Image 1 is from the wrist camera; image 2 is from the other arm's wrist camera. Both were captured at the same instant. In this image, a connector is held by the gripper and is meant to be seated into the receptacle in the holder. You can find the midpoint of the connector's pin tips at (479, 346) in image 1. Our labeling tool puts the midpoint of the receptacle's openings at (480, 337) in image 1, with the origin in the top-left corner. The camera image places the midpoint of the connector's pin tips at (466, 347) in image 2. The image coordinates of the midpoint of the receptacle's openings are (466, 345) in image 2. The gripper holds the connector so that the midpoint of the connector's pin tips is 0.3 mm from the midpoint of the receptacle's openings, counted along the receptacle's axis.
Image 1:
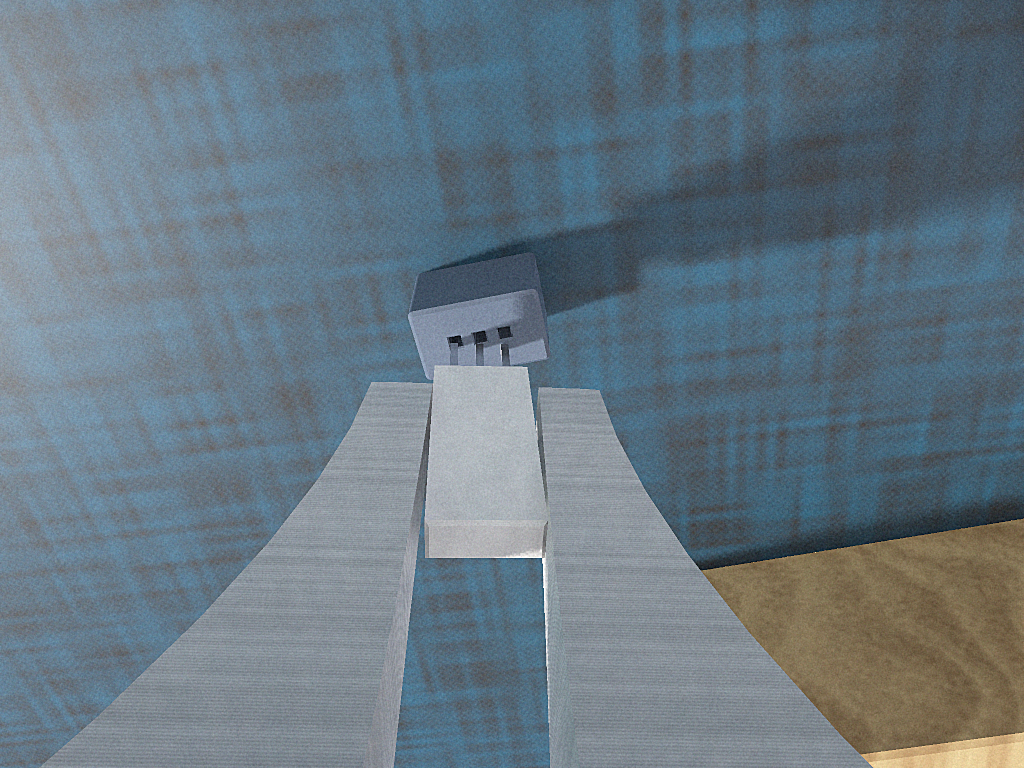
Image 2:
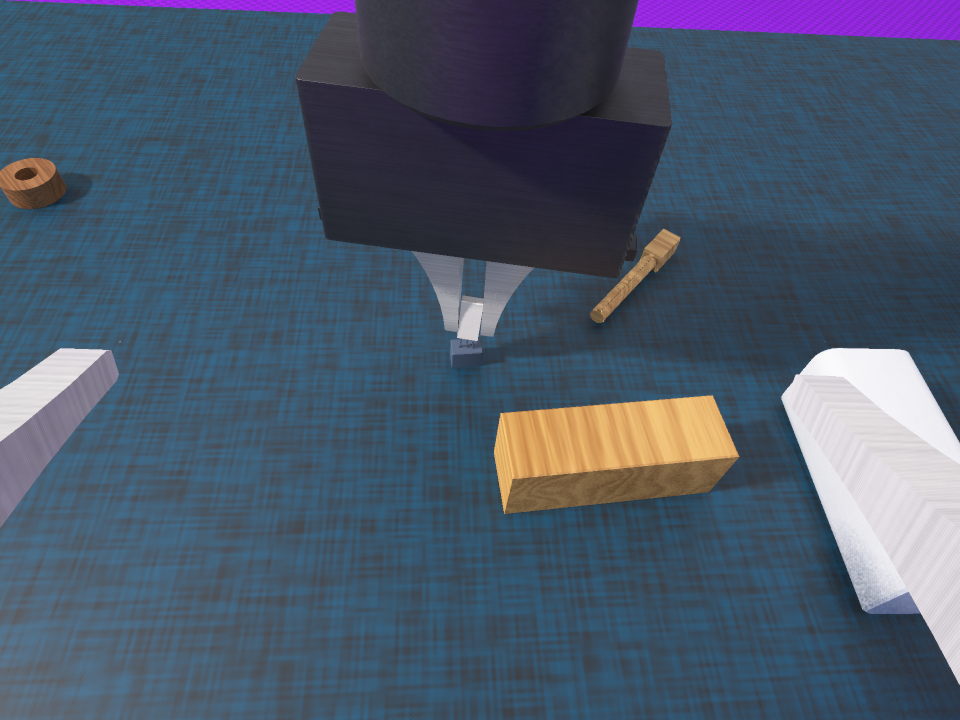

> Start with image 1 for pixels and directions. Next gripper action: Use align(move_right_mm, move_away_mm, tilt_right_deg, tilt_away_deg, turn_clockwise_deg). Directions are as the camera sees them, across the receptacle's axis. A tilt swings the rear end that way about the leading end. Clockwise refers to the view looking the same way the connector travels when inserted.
align(0.0, -0.9, -2, 1, -14)
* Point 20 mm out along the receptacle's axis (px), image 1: (473, 456)
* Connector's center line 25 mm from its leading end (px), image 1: (484, 503)
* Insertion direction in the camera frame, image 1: [-0.01, -0.53, 0.85]
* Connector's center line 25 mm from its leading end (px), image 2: (471, 307)
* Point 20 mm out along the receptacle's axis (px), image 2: (468, 315)
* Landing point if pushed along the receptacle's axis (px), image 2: (466, 347)
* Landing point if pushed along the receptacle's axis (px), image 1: (479, 345)
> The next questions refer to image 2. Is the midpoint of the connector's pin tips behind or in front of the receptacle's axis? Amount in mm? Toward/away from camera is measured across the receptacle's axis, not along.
In front, 1 mm
